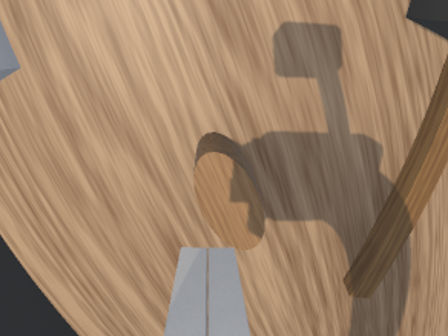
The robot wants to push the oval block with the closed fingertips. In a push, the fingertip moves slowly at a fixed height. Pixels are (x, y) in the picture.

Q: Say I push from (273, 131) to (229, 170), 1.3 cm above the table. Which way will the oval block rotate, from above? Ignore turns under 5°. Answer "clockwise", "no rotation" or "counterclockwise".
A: counterclockwise
